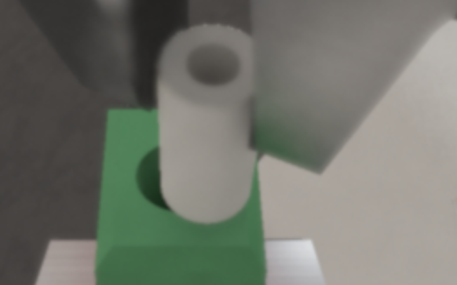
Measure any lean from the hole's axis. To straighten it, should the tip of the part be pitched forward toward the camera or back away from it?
The tip should be pitched forward toward the camera.

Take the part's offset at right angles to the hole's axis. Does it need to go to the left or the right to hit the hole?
left

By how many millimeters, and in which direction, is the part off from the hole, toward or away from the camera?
2.7 mm toward the camera

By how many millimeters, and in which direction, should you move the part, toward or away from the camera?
2.7 mm away from the camera
